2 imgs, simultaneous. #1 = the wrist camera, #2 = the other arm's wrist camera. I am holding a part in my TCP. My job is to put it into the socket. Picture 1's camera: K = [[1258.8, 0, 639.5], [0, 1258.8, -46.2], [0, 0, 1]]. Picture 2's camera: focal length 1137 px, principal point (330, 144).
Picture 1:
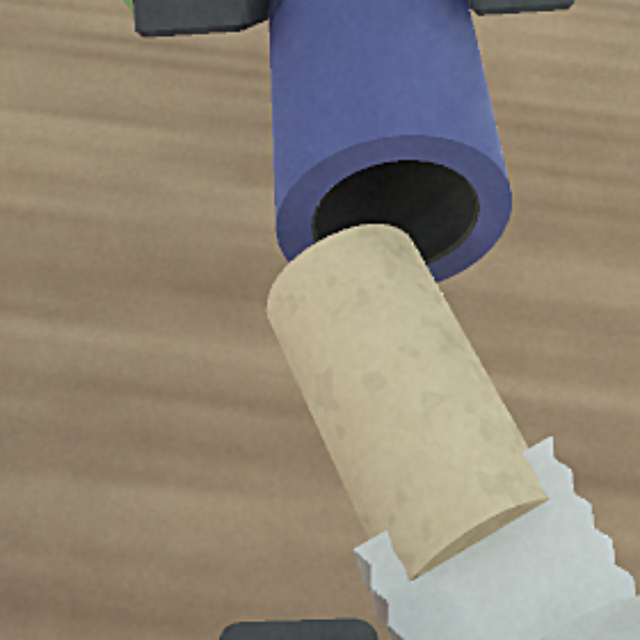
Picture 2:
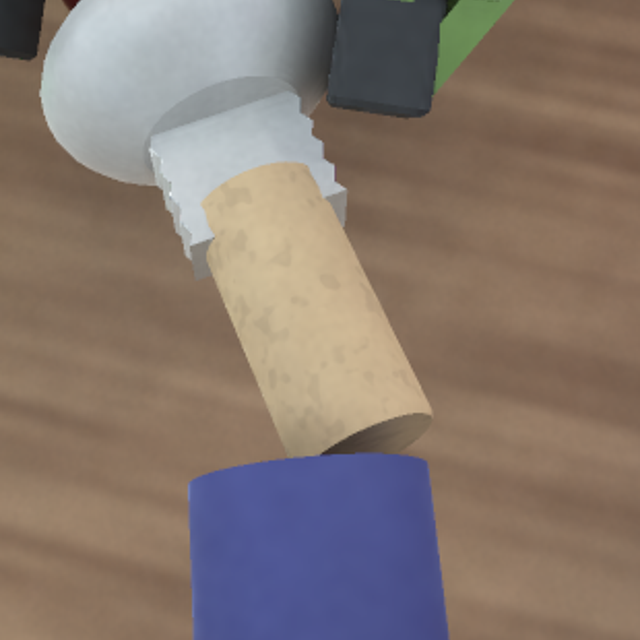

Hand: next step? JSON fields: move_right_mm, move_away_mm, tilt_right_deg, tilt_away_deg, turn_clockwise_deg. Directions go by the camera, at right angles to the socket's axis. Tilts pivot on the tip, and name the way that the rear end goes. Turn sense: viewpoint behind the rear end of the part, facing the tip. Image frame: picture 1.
{"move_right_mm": 4.0, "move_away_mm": -2.6, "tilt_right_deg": -18, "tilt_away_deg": -7, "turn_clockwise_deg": 0}

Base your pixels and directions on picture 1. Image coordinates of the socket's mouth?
(397, 218)

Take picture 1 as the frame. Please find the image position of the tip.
(339, 275)

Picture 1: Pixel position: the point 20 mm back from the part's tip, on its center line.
(481, 553)

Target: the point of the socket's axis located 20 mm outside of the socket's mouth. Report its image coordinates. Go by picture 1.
(434, 505)

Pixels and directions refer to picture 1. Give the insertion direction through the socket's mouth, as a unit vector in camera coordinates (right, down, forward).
[-0.25, -0.60, 0.76]

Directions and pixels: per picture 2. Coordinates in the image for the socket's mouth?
(308, 476)

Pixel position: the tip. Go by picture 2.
(367, 449)

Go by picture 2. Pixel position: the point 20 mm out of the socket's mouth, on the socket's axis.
(285, 184)

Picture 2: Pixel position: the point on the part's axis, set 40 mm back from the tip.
(169, 11)

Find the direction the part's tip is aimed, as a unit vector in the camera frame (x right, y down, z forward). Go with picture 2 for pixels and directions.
[0.40, 0.78, -0.49]

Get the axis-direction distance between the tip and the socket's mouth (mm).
2 mm

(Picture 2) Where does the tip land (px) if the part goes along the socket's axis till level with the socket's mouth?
(370, 476)

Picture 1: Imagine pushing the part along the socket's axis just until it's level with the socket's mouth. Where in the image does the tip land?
(337, 254)
